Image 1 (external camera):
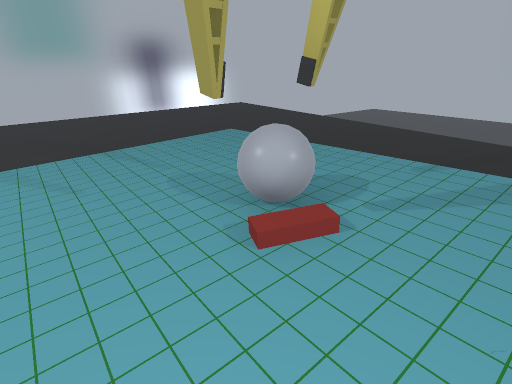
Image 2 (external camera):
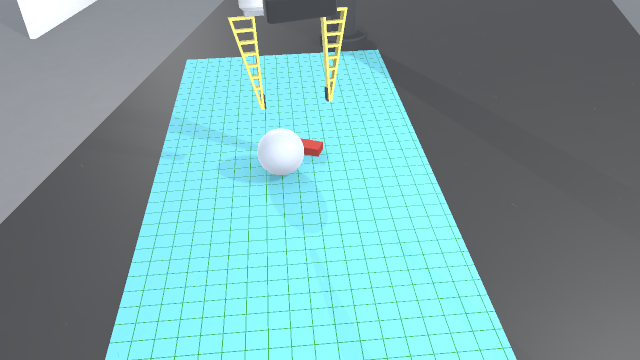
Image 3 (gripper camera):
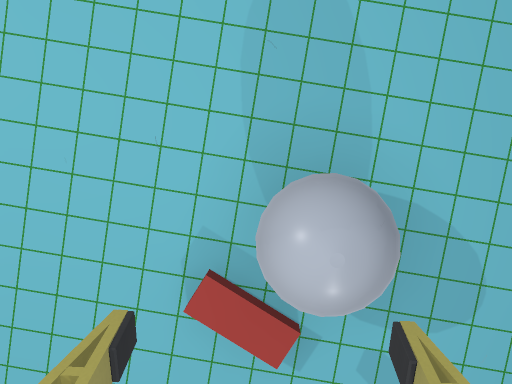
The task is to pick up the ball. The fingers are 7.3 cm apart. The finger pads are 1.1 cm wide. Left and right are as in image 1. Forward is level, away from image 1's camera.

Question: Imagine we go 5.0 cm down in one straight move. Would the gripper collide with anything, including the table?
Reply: Yes
